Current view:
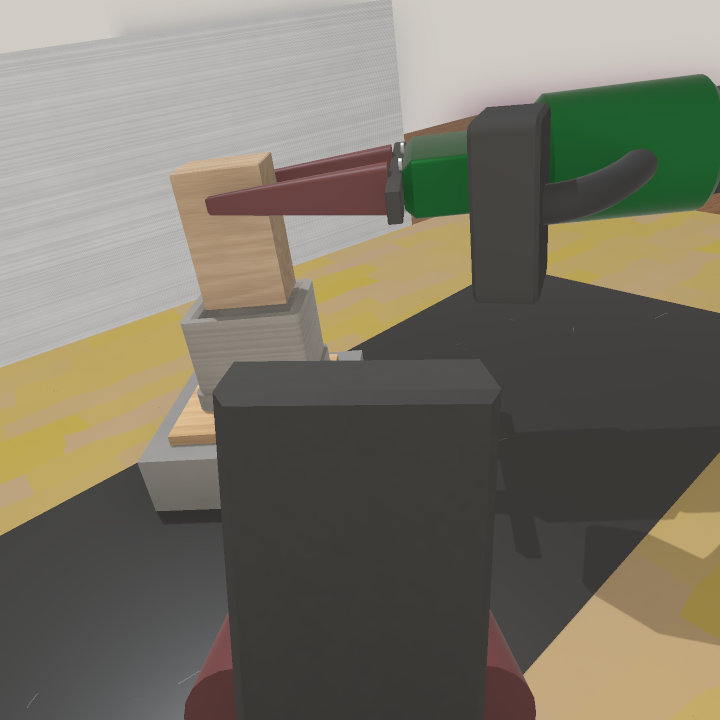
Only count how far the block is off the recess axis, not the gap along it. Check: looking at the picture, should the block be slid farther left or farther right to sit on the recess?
Farther left
